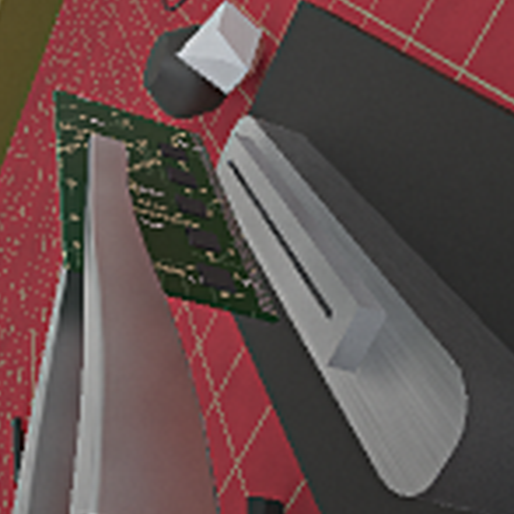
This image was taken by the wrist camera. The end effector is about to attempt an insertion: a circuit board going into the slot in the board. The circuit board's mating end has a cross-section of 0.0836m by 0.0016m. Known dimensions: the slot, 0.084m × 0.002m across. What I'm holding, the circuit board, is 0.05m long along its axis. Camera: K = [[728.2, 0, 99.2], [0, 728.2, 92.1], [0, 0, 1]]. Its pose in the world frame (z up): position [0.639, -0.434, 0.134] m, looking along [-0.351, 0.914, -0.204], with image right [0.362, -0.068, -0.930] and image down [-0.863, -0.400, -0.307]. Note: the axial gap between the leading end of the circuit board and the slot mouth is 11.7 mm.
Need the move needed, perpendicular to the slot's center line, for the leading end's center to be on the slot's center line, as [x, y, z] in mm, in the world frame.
[-0.1, 0.1, 0.0]

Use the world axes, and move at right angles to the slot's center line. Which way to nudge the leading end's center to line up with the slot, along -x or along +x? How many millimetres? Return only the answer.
0.1 mm -x

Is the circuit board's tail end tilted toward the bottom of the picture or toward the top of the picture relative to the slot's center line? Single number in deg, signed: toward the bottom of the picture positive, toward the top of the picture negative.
1

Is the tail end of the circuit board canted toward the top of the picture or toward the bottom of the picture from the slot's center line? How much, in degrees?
1° down

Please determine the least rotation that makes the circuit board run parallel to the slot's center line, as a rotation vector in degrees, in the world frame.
[-2, 0, 0]

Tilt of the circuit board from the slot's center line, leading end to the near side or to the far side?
Far side

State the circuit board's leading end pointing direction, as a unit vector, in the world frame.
[0.00, 0.03, -1.00]

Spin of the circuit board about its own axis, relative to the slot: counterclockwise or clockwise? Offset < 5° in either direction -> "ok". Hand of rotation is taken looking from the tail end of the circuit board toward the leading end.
Clockwise

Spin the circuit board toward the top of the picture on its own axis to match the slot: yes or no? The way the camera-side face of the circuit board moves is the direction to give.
Yes

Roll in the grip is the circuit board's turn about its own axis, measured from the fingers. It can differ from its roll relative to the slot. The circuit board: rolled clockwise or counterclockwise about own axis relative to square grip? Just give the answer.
Counterclockwise

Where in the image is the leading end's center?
(231, 211)

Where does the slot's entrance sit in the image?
(269, 223)

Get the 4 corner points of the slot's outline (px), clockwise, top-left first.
(231, 160), (328, 308), (325, 315), (228, 165)

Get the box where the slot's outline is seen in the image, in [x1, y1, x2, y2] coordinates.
[228, 160, 328, 315]

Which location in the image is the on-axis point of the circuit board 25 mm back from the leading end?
(148, 187)

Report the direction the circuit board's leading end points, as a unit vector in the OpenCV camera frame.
[0.93, 0.30, 0.23]

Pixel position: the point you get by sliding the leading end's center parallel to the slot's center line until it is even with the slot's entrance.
(269, 223)

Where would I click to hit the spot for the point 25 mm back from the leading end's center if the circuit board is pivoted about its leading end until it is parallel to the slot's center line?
(147, 185)
